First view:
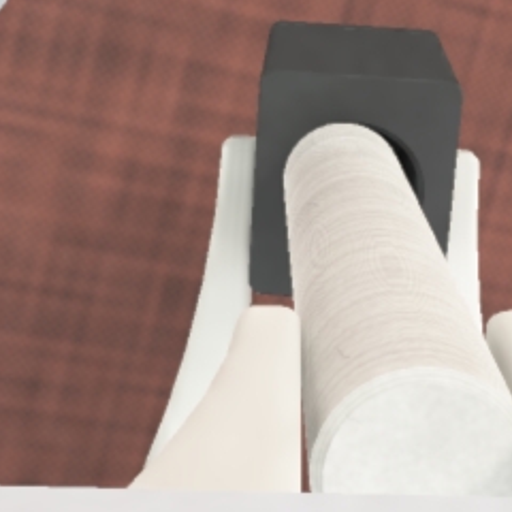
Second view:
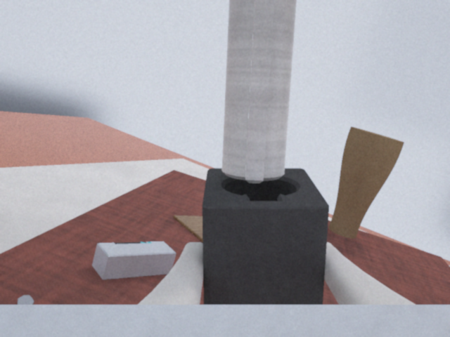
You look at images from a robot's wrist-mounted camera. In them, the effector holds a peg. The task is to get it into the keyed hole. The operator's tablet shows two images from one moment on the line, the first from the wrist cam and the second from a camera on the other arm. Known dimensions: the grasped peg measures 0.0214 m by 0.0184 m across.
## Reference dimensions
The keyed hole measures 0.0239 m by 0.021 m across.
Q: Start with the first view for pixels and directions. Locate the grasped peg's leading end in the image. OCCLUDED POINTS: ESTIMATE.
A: [341, 178]

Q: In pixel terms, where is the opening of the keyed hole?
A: [353, 191]

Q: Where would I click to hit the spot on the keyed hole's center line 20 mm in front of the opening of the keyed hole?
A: [356, 232]

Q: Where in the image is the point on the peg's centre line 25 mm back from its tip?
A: [352, 220]

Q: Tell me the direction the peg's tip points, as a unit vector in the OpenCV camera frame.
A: [-0.02, -0.21, 0.98]

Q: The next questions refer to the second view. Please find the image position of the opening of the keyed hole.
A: [260, 184]

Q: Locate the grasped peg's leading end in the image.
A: [252, 174]

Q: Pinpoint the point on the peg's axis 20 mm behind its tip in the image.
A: [256, 106]

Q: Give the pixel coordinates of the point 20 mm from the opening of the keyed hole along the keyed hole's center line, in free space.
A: [261, 116]

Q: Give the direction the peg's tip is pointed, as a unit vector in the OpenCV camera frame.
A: [-0.04, 0.98, 0.19]

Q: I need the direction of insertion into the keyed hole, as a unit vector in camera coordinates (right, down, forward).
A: [0.00, 0.97, 0.26]

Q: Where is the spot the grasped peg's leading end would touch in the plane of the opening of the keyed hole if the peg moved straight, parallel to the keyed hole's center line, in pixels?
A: [252, 181]

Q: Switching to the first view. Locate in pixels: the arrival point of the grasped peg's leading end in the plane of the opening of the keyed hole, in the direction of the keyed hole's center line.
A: [341, 174]

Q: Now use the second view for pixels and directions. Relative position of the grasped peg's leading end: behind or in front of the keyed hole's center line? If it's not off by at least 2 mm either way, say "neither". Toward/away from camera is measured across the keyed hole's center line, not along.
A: behind

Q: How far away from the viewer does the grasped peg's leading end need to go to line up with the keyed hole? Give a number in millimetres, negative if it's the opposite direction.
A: -2.5

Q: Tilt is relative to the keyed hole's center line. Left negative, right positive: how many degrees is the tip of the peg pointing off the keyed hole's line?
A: -2°

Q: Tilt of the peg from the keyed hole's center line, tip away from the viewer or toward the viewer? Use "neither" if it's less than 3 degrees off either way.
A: toward

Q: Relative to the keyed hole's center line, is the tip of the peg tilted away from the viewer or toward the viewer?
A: toward

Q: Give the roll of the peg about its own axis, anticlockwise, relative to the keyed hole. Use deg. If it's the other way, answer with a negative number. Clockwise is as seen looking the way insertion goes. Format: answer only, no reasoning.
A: -2

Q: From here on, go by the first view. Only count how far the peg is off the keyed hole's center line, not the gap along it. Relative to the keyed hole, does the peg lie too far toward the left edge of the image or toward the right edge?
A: It lies too far toward the left edge.

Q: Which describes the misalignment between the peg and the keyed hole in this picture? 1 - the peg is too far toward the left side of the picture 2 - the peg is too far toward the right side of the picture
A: 1
